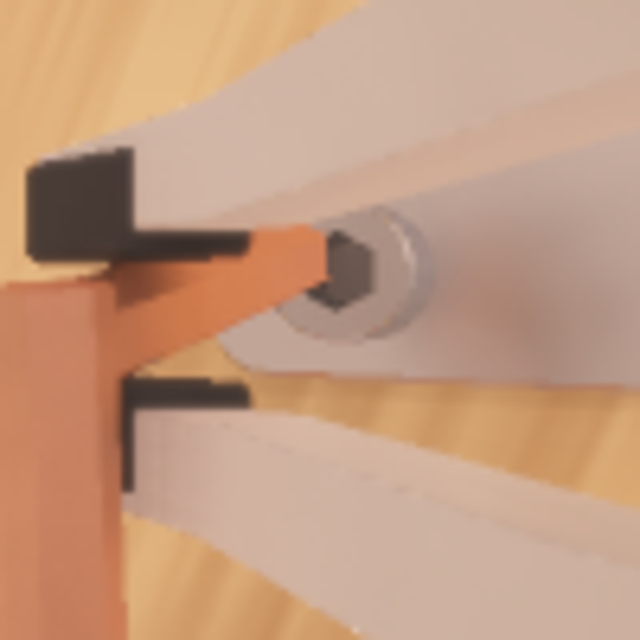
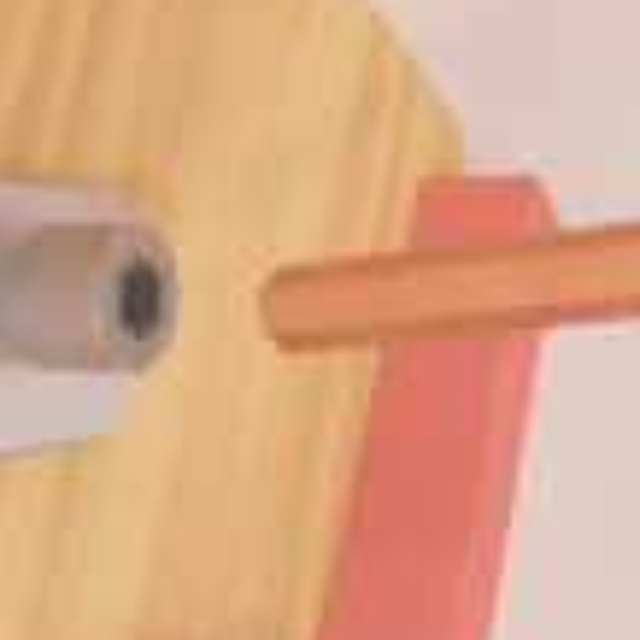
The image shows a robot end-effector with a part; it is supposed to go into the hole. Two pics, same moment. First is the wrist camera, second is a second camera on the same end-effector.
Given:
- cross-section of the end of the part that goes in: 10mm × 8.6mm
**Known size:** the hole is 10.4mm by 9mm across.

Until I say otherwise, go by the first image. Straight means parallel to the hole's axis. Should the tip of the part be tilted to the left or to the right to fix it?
The tip should be tilted to the right.
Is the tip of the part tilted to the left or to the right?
The tip is tilted to the left.
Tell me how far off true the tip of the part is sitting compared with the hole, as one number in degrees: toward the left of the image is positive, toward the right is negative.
3°
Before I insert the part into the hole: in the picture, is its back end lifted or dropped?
Dropped
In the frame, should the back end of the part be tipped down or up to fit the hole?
up
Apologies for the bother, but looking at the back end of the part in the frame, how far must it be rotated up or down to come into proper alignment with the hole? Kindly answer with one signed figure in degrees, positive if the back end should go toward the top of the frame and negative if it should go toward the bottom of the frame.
+7°
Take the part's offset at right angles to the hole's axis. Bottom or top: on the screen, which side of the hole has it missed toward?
top
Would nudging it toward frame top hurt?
Yes
